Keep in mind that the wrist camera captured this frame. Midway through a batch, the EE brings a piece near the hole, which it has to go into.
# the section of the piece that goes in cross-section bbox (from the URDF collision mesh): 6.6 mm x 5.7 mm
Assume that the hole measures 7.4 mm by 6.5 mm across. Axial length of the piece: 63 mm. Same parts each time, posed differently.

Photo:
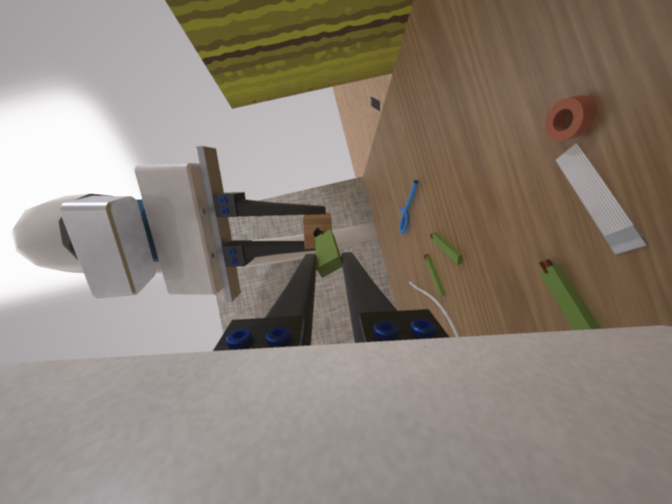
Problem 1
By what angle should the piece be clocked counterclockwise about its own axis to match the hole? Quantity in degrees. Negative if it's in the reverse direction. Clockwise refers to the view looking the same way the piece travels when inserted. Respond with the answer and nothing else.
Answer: -27

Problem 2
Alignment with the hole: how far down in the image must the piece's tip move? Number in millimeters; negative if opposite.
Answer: -1

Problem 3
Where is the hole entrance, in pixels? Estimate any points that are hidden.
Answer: (317, 233)

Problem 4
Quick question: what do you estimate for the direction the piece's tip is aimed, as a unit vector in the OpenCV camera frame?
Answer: [-0.08, -0.30, 0.95]

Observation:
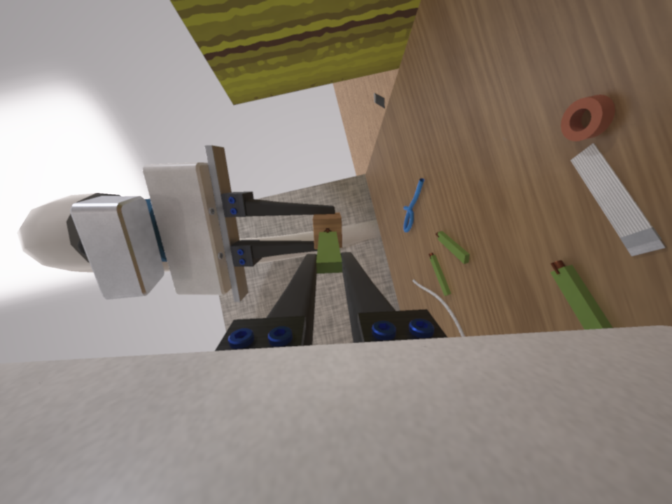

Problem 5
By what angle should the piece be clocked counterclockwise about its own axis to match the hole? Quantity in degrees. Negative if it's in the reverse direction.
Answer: 0

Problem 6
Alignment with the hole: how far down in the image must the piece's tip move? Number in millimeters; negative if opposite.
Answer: 0

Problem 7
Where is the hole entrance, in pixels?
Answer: (327, 233)

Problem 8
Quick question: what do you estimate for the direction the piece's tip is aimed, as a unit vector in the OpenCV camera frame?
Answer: [-0.04, -0.32, 0.95]
